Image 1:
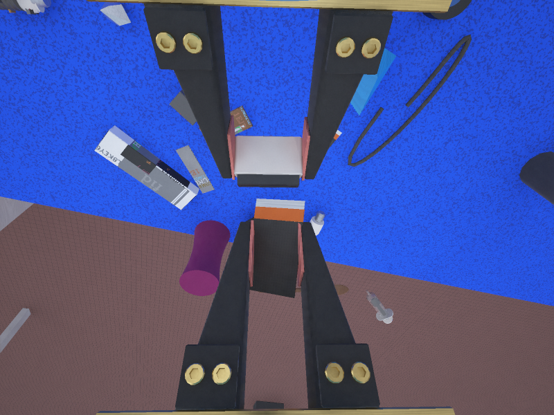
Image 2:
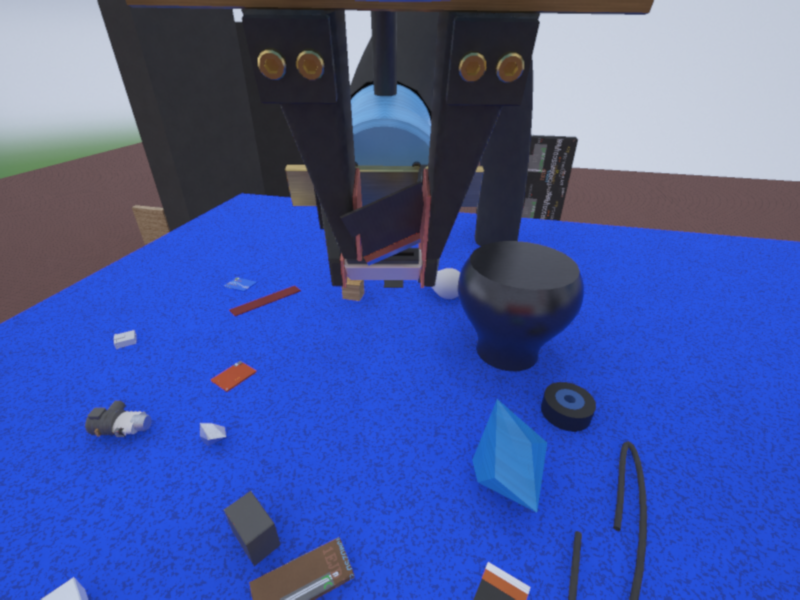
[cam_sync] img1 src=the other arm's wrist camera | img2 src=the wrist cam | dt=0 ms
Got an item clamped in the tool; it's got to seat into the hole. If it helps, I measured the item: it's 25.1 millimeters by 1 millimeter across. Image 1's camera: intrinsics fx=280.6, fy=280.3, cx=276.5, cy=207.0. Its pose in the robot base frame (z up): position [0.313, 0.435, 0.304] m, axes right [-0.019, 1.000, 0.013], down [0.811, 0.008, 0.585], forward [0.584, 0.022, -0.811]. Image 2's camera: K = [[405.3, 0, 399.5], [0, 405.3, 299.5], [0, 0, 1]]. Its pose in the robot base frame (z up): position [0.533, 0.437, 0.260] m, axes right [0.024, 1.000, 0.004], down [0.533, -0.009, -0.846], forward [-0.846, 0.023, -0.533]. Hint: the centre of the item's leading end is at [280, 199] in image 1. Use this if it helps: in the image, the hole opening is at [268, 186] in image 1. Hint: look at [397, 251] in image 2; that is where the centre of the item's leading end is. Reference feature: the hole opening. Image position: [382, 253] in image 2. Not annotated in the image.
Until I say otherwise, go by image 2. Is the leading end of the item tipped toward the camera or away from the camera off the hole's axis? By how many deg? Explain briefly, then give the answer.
If it were straight, the item would be seen about 20° from end-on
It's seen about 20° from end-on
Its rear end leans 20 - 20 = 0°
So: 0 degrees
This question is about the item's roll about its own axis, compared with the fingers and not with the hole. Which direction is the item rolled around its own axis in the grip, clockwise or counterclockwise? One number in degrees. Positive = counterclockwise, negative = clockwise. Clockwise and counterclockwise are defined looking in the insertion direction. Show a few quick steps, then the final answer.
Across its leading end, its midline runs from [368, 264] to [427, 238]
Square in the fingers, that would run from [365, 252] to [429, 250]
So it's rolled about 23° counterclockwise
So: 23
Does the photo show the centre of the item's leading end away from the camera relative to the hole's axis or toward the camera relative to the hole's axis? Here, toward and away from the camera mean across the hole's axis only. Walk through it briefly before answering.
Image 2: leading end at [397, 251], hole at [382, 253]
Image 1: leading end at [280, 199], hole at [268, 186]
Let g be the gap along the axis, d the offset away from image 2's camera, and s the offset to the right in image 2
s ≈ 5.9 mm
In image 2 it looks 0.6 mm out along the axis: 0.34 g + 0.94 d - 0.05 s = 0.6
In image 1 it looks 6.6 mm out along the axis: 0.97 g - 0.24 d = 6.6
Solving: g = 6.5 mm, d = -1.4 mm
So: toward
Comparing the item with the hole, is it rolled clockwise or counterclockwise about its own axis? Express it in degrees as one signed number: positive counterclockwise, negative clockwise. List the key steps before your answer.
Across its leading end, its midline runs from [368, 264] to [427, 238]
Matched to the hole, that would run from [365, 252] to [429, 250]
So it's rolled about 23° counterclockwise
So: 23
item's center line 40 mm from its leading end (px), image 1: [269, 284]
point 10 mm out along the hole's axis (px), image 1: [268, 206]
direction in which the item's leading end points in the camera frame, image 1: [0.13, -0.98, 0.16]
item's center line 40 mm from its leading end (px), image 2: [382, 205]
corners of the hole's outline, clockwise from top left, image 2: [351, 251], [414, 252], [414, 255], [351, 255]
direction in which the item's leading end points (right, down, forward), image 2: [0.10, 0.22, 0.97]
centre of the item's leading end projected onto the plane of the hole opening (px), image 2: [397, 257]
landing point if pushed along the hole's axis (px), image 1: [280, 186]
